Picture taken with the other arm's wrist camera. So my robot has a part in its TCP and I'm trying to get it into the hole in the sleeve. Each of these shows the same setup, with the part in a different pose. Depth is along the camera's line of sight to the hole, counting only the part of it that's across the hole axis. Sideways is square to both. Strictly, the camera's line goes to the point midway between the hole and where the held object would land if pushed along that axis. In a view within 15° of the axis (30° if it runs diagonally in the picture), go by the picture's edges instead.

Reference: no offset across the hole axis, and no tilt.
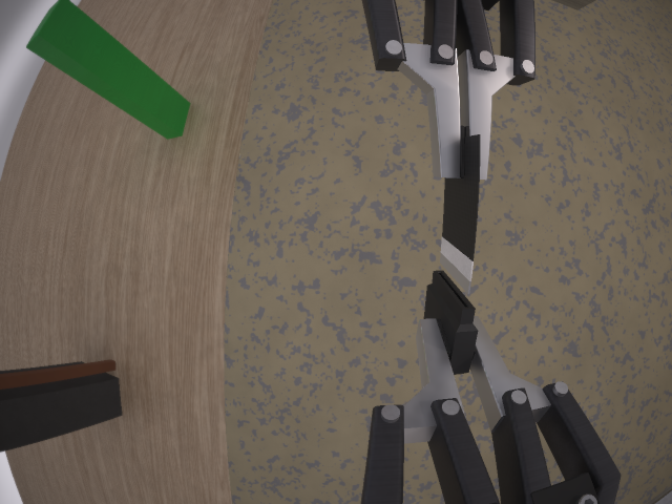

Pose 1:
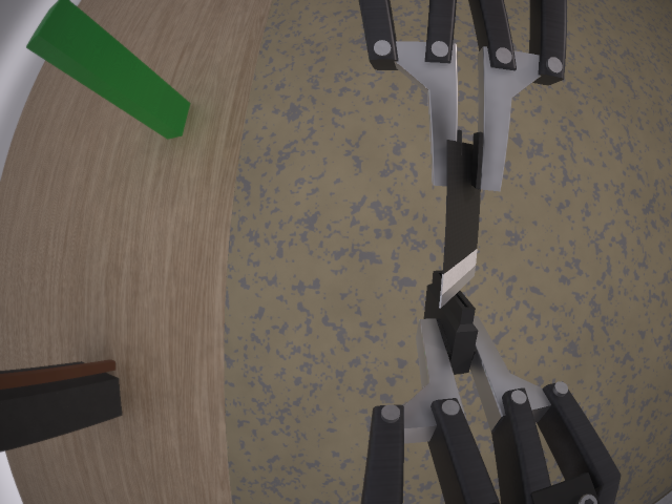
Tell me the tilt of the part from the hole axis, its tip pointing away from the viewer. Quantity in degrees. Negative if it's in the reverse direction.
1
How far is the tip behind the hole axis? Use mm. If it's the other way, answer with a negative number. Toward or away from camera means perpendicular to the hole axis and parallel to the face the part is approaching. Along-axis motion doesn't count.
-6
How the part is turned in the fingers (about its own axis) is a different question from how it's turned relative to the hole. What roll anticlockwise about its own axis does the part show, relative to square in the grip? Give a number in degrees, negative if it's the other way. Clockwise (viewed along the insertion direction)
-28
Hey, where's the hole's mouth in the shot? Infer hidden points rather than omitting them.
(451,287)
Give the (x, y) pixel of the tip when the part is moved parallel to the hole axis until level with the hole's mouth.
(458,295)
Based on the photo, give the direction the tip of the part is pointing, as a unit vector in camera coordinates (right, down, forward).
[0.04, 0.96, 0.29]

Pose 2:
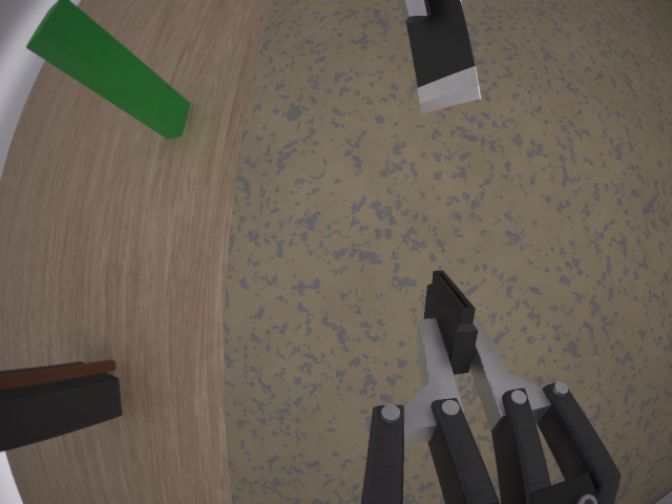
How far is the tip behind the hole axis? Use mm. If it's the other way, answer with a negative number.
4
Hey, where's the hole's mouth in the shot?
(451,287)
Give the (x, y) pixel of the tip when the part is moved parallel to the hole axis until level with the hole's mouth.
(441,281)
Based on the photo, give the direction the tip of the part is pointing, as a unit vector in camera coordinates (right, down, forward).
[0.13, 0.96, 0.26]

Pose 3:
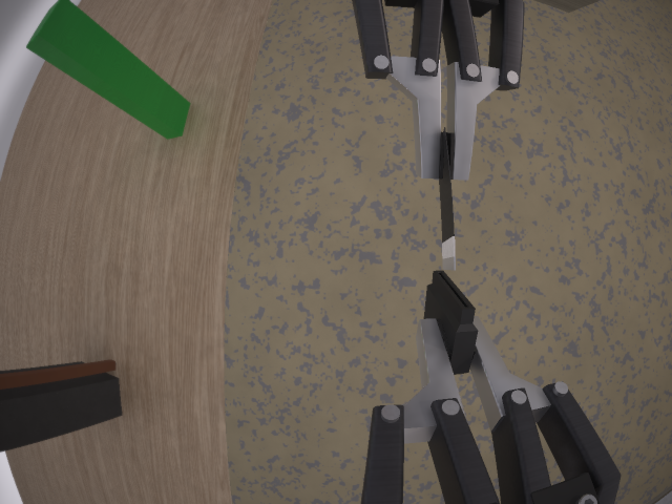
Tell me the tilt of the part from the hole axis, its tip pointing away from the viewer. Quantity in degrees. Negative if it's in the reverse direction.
-18
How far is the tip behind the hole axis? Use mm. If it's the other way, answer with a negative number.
2
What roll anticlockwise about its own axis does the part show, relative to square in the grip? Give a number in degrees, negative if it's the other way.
-11
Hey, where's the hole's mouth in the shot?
(451,287)
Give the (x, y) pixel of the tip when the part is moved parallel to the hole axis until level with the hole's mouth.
(446,283)
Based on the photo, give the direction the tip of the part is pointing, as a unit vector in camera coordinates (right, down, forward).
[0.01, 1.00, -0.05]
